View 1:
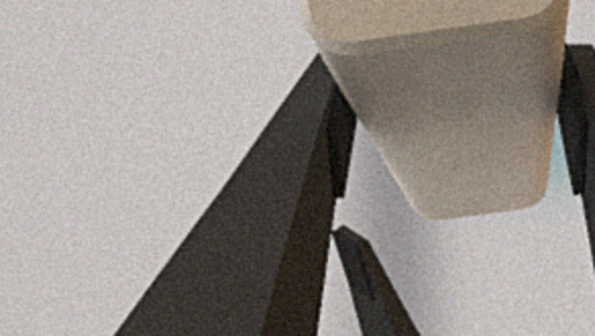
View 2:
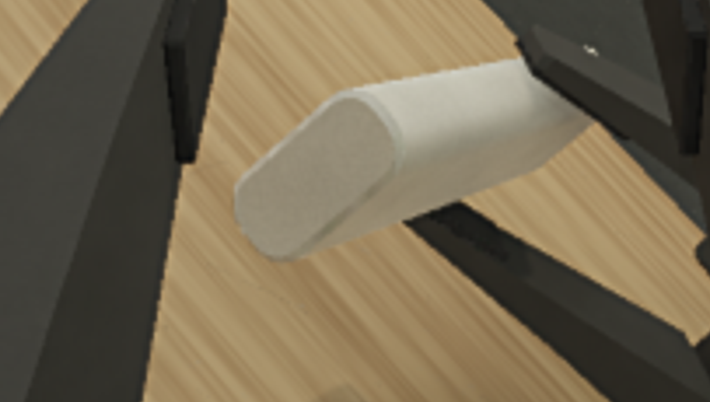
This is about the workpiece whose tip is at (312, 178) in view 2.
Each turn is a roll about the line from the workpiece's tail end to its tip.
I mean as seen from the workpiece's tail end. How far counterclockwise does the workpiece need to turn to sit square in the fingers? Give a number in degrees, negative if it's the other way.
-6

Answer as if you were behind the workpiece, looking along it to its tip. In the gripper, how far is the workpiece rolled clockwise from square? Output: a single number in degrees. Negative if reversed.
-6
